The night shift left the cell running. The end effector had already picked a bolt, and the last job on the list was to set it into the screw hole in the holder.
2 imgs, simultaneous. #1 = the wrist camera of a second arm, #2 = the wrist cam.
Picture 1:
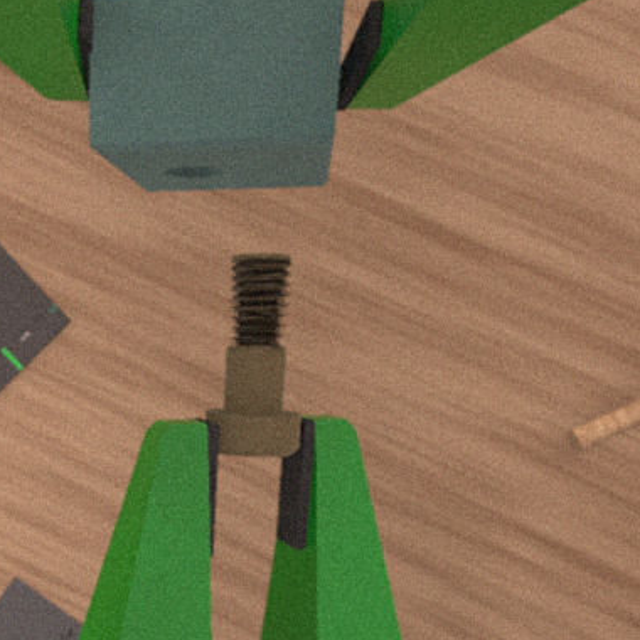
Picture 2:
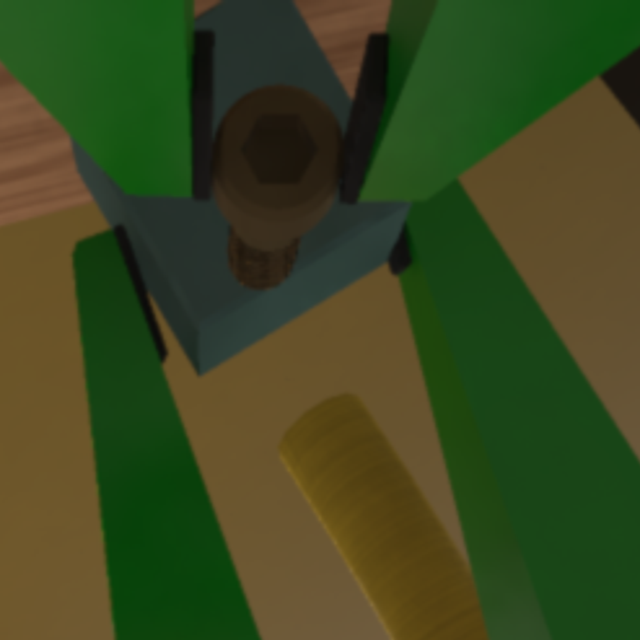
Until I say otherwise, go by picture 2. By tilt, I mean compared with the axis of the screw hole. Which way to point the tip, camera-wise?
Toward the camera.
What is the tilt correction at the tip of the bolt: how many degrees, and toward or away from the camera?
2° toward the camera
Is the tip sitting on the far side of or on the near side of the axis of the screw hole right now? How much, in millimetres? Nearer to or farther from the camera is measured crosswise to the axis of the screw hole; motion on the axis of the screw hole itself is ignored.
Near side, 21.4 mm
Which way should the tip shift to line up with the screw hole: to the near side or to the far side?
Far side
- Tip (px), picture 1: (261, 256)
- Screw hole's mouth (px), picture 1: (192, 172)
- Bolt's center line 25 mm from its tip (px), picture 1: (250, 449)
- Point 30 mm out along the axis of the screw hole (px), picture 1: (185, 371)
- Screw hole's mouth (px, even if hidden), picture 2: (266, 131)
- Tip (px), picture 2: (260, 257)
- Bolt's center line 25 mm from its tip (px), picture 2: (279, 150)
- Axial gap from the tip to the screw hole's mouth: 13.7 mm
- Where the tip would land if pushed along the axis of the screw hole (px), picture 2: (255, 303)
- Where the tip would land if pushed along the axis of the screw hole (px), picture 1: (268, 142)
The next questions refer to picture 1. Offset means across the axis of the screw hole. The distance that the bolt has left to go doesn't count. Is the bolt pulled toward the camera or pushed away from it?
pulled
